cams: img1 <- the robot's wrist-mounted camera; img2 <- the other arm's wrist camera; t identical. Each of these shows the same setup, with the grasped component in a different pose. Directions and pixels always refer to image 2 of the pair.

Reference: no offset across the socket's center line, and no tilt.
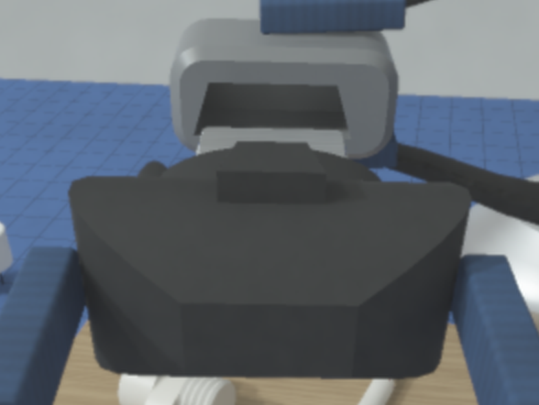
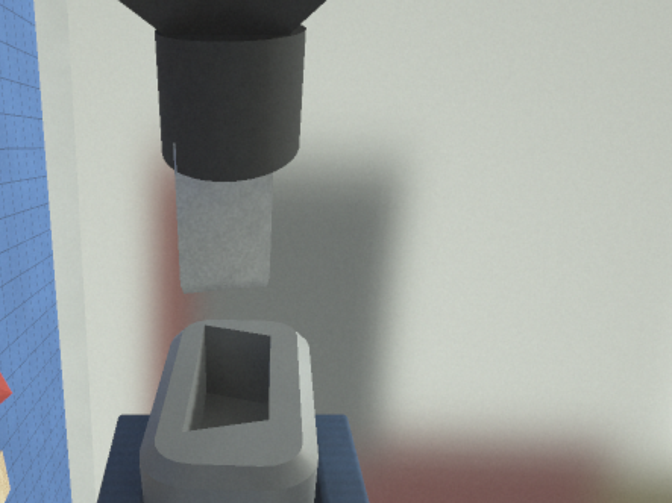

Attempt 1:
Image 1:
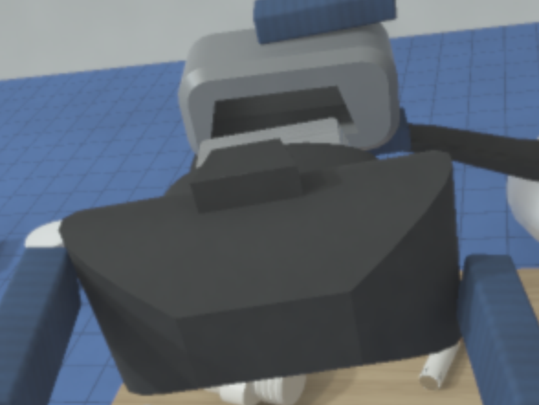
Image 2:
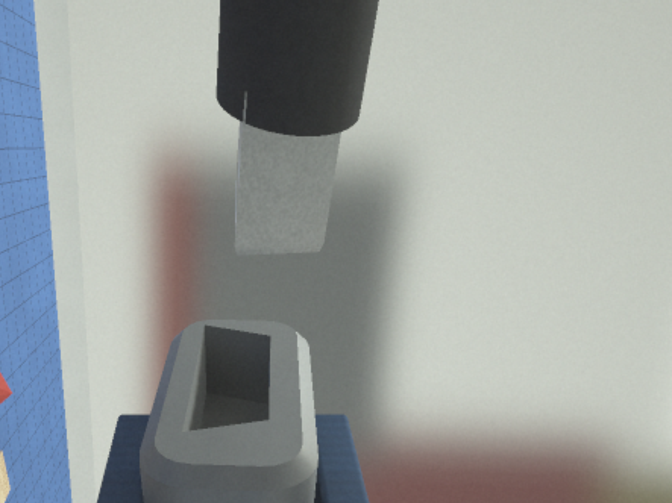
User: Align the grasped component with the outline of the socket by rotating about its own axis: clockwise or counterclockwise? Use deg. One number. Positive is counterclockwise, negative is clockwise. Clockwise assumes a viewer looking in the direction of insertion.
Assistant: -3
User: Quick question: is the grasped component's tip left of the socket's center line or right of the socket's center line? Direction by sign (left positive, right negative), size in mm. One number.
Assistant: -6.0
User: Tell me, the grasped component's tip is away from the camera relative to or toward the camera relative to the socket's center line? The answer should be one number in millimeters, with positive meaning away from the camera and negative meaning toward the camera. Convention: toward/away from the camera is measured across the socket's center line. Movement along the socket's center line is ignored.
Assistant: -0.2
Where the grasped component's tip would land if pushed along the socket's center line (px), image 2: (268, 373)

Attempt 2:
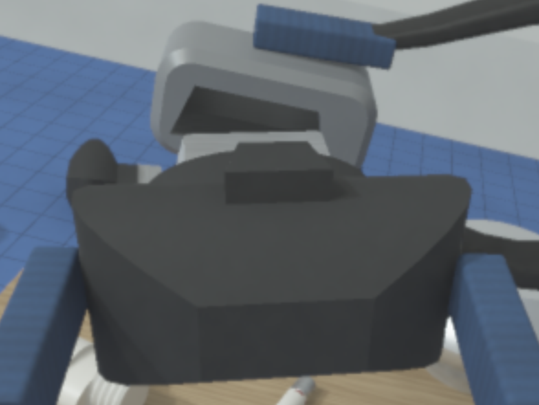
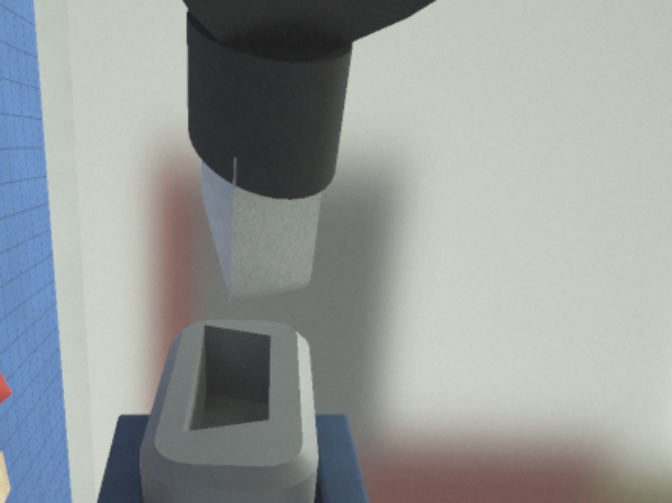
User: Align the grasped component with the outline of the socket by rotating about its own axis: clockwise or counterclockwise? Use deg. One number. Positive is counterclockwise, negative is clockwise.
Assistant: -11
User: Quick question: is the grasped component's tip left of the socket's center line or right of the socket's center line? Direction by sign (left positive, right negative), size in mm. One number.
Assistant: -2.9
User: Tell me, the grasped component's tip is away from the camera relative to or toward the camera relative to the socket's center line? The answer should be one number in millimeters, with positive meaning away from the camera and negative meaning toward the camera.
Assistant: -0.3
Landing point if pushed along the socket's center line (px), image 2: (249, 373)

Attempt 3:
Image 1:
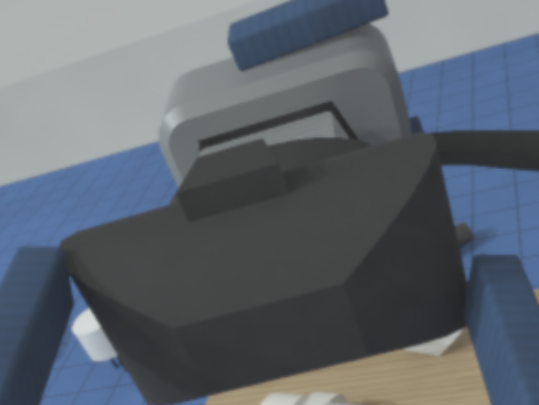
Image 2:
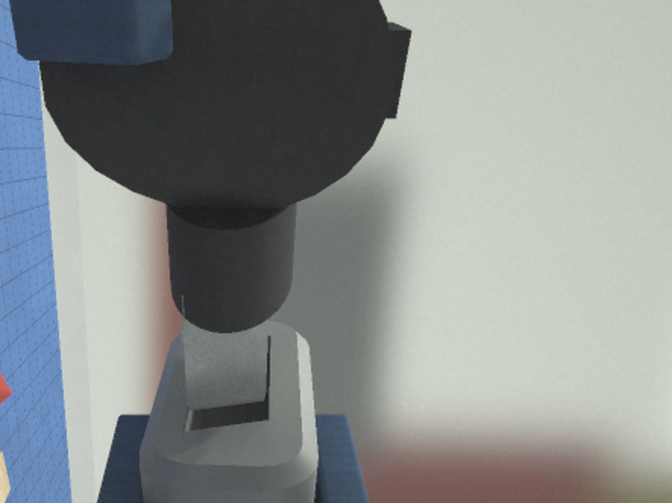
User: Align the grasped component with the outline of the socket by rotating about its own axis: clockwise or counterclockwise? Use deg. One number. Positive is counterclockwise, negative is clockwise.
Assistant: 0
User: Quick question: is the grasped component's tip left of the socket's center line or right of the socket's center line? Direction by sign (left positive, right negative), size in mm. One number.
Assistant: -0.1
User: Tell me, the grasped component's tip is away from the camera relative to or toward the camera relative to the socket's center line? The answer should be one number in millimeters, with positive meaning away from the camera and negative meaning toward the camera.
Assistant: 0.0
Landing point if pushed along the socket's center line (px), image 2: (232, 372)

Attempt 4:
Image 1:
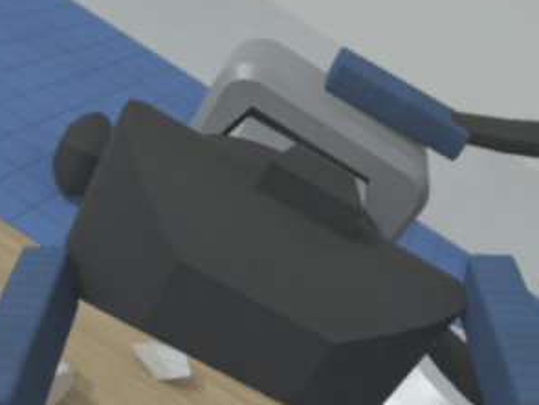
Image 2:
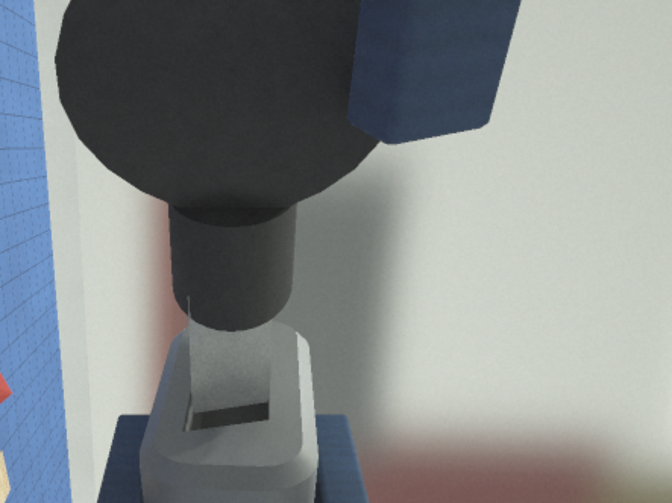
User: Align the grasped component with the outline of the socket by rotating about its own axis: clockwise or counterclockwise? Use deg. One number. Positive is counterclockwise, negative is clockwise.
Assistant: -3
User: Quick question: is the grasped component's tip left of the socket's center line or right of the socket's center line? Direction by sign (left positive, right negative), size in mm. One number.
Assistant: 0.0
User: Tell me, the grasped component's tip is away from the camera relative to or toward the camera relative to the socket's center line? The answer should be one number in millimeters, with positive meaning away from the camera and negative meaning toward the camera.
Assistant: -0.2
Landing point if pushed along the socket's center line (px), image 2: (232, 372)
